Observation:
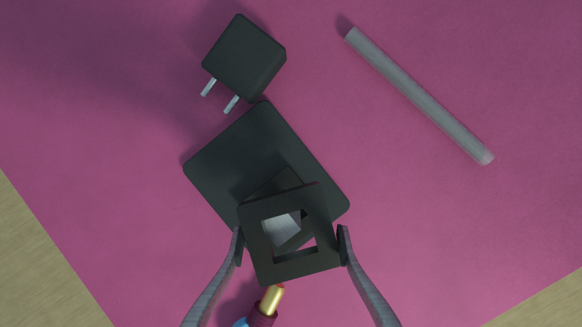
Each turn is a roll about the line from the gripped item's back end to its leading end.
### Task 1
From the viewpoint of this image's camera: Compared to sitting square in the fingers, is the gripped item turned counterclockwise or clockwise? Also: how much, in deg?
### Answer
16.1 degrees counterclockwise
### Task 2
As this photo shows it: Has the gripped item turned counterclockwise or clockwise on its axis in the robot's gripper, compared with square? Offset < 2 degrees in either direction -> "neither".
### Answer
counterclockwise
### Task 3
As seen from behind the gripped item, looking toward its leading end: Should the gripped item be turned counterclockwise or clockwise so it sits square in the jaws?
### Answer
clockwise
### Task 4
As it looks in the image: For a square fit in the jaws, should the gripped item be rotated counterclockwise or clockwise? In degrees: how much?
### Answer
16.1 degrees clockwise
